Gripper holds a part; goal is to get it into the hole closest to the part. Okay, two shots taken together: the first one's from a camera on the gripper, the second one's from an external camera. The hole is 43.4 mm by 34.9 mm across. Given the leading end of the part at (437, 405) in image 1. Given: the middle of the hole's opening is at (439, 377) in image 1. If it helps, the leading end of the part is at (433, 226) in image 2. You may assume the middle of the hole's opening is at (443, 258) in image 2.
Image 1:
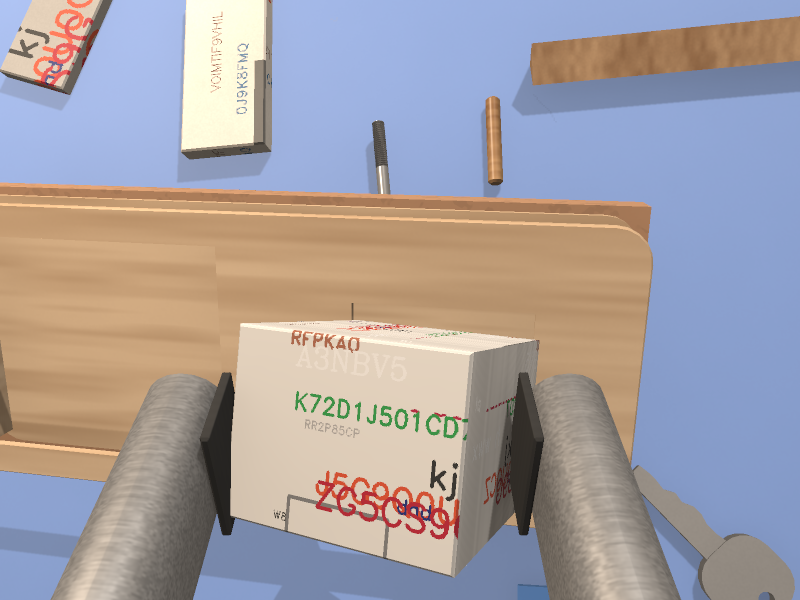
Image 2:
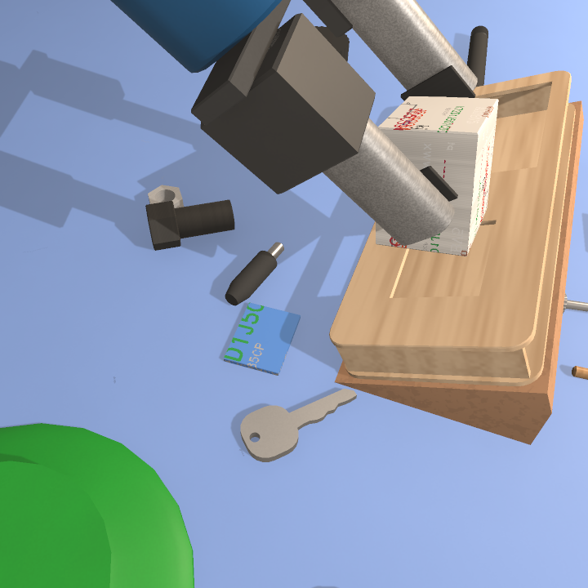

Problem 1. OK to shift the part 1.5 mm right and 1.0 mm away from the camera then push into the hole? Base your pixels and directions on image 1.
No. That move goes the wrong way. Swing the part's rear end 18° right and 10° away from the camera, pivoting on its leading end. Shift the part 1.5 mm left and 1.0 mm away from the camera. Then push it straight in.
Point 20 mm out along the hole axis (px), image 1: (428, 411)
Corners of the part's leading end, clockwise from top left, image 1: (360, 322), (537, 342), (523, 497), (349, 461)
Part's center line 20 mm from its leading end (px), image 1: (399, 419)
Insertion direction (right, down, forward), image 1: [0.17, -0.24, 0.96]
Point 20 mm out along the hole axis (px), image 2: (431, 219)
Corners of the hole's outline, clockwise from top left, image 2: (414, 227), (496, 219), (479, 295), (389, 298)
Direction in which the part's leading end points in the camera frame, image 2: [0.07, 0.85, 0.52]
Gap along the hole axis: 17.9 mm
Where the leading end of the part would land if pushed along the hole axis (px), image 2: (444, 261)
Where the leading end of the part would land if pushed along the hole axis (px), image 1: (446, 375)
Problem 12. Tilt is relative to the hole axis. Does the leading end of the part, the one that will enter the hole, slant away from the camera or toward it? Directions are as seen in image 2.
toward
